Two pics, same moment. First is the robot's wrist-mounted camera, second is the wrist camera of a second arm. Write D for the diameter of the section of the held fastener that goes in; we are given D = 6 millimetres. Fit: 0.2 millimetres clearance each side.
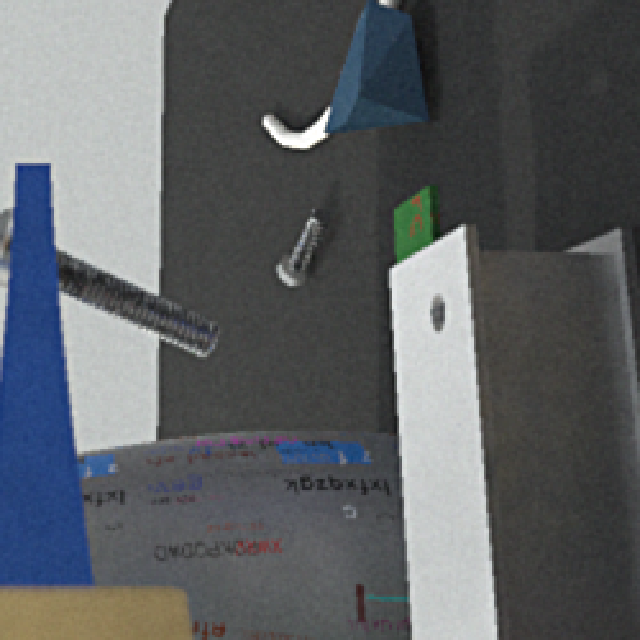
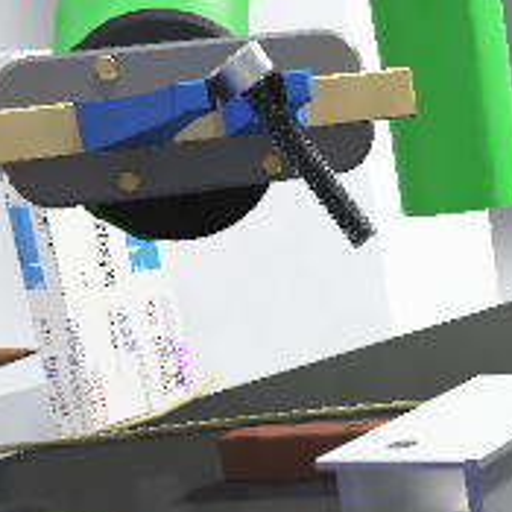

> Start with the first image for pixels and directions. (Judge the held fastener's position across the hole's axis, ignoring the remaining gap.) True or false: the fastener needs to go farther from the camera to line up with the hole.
True

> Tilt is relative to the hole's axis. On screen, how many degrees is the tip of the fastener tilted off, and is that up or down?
21°, down

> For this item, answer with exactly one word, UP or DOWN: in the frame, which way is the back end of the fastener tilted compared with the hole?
UP

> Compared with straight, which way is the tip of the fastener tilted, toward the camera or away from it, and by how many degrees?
Away from the camera, 22°

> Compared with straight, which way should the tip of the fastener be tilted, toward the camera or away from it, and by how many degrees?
Toward the camera, 22°

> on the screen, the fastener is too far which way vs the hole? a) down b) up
a
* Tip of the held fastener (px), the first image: (209, 339)
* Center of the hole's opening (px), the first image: (438, 312)
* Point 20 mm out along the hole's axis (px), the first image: (314, 310)
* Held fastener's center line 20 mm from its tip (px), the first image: (102, 290)
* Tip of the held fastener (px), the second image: (365, 239)
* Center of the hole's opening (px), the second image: (402, 444)
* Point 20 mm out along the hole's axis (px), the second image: (387, 339)
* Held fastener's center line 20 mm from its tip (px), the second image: (297, 149)
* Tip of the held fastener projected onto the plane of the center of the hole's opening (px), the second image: (395, 436)
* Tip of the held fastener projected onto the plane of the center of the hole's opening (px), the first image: (452, 345)
